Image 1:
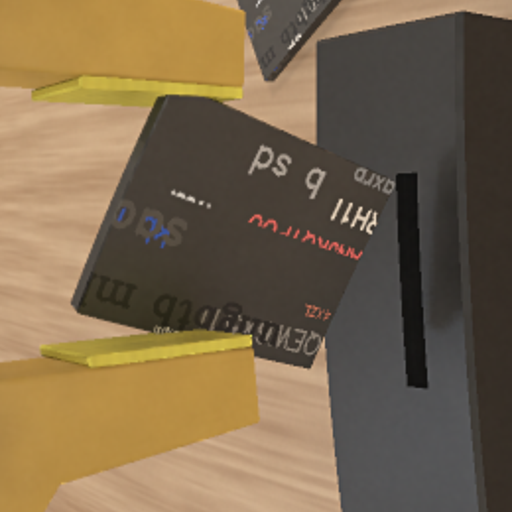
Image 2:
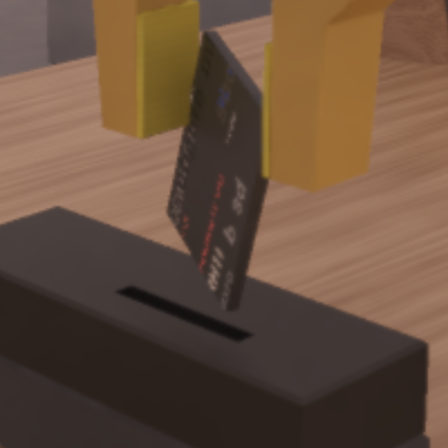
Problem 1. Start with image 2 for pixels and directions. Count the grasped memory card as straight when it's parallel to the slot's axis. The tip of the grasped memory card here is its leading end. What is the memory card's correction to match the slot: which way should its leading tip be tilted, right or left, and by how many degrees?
Right, 9.9 degrees
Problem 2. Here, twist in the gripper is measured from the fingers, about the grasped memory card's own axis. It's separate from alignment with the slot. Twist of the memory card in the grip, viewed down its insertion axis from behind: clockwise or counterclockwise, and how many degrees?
Clockwise 23.8°
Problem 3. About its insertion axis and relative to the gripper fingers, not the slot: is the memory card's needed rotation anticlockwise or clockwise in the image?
anticlockwise
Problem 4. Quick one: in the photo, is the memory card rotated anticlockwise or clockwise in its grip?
It's rotated clockwise in its grip.
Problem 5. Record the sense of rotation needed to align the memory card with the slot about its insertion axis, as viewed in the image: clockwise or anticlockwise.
anticlockwise
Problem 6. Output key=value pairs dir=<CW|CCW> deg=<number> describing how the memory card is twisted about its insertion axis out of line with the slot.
dir=CW deg=23.4
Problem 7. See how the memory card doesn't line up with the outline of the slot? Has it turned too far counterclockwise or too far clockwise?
clockwise
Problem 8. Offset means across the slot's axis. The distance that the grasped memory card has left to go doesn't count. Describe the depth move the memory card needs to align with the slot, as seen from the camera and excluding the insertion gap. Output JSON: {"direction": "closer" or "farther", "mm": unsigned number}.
{"direction": "closer", "mm": 0.7}
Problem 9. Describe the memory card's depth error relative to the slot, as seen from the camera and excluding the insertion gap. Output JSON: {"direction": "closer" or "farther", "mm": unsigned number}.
{"direction": "farther", "mm": 0.7}
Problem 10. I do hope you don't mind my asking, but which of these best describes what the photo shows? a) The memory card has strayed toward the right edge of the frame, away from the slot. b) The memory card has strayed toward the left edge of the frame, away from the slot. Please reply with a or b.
a
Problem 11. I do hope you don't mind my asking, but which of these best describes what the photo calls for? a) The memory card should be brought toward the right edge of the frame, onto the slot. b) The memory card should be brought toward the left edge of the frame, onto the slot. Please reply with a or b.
b
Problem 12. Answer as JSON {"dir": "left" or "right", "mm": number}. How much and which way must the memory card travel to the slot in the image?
{"dir": "left", "mm": 2.7}
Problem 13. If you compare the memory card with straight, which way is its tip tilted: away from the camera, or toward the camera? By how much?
Away from the camera, 13.8 degrees
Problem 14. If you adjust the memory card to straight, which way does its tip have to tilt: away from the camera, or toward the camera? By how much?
Toward the camera, 13.8 degrees
